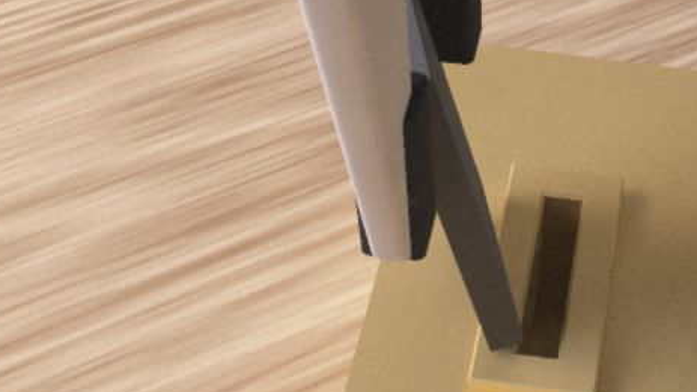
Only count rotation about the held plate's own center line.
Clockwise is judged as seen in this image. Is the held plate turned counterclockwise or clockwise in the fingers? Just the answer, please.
counterclockwise

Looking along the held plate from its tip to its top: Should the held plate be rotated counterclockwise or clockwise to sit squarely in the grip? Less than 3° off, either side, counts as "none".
counterclockwise

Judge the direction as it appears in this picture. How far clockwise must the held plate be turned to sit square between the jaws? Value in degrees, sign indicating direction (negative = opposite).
19
